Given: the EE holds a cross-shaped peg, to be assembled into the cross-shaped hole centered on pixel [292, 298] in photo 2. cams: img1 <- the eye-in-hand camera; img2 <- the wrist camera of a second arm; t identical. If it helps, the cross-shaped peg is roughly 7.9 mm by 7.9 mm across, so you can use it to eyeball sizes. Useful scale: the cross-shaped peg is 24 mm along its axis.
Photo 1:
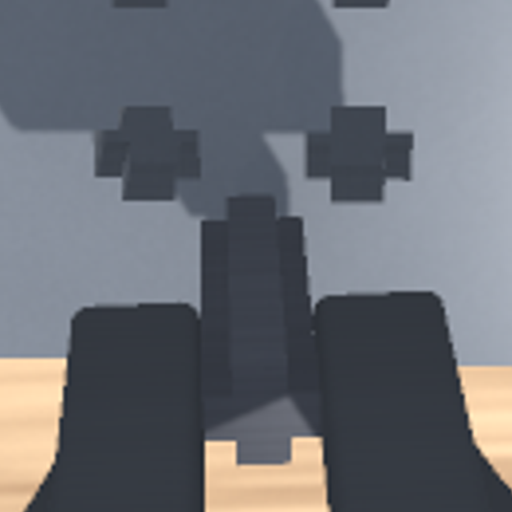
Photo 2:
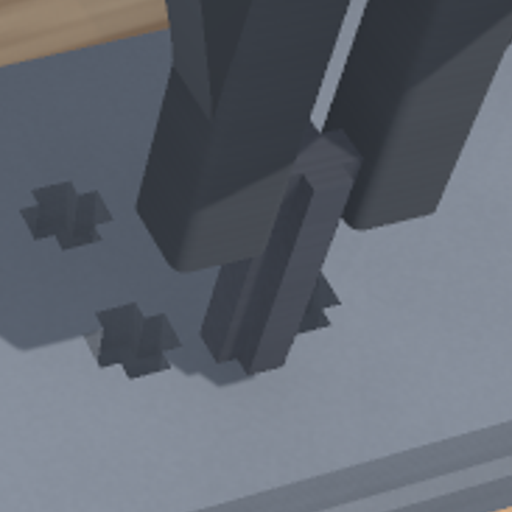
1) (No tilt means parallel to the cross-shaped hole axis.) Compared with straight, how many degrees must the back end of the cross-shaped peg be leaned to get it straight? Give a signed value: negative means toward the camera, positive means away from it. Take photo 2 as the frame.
-2°

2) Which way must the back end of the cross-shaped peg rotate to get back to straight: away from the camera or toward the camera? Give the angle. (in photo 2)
Toward the camera, 2°

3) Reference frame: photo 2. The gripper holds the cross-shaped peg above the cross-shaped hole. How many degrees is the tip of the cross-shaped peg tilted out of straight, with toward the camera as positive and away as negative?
+2°

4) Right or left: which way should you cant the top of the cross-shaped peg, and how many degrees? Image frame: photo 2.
Left, 3 degrees

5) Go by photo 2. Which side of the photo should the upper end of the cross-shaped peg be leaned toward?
The left.

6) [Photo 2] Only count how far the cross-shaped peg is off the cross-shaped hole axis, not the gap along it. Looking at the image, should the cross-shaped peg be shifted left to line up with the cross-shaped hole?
No

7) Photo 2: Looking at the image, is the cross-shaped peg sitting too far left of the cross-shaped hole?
Yes

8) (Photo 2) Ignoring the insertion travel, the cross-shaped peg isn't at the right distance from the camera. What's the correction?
Move it farther from the camera.

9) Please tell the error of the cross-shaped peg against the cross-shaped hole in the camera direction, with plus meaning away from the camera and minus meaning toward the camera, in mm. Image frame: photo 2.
-9 mm

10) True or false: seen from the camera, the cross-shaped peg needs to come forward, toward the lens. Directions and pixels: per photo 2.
False
